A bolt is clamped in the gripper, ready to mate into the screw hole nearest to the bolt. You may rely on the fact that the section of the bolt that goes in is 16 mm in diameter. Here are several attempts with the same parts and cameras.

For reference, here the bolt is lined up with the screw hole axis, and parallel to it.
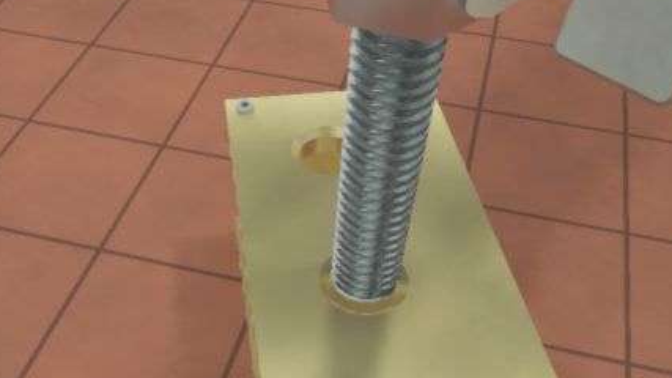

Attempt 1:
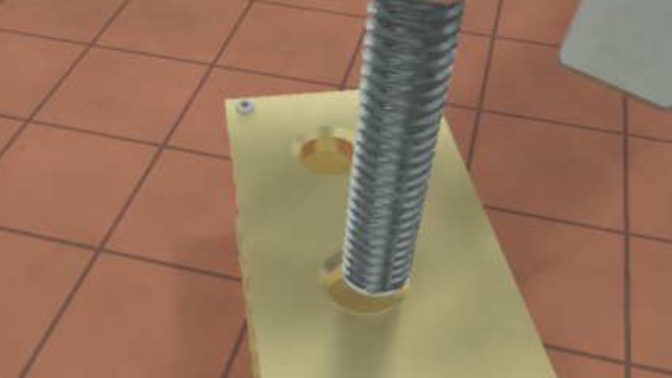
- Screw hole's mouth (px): [364, 279]
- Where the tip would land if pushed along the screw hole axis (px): [373, 282]

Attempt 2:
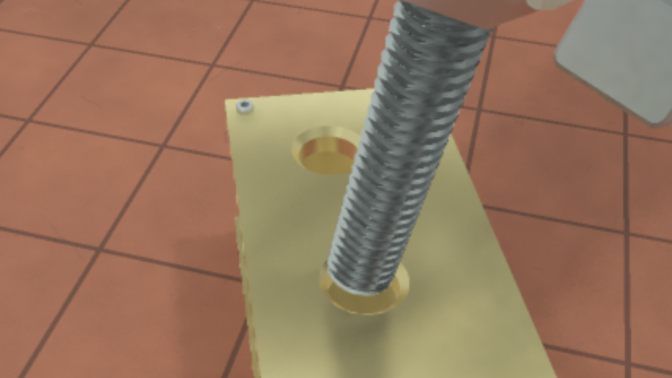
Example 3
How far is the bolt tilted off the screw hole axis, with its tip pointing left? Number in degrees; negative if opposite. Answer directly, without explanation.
7.4
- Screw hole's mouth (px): [364, 279]
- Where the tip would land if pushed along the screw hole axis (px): [358, 284]

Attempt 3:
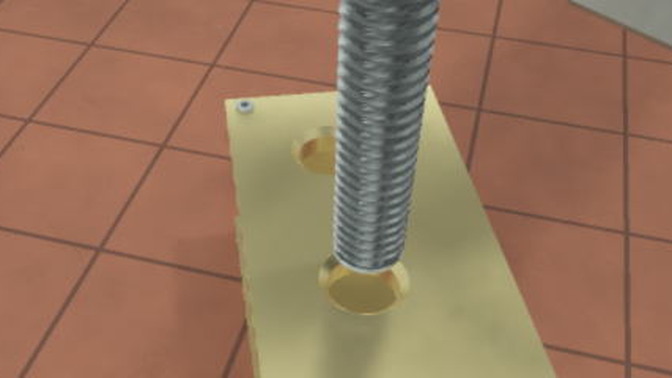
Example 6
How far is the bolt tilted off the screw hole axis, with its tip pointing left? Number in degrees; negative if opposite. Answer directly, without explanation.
-2.3
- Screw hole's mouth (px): [364, 279]
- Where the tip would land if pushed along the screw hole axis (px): [363, 279]
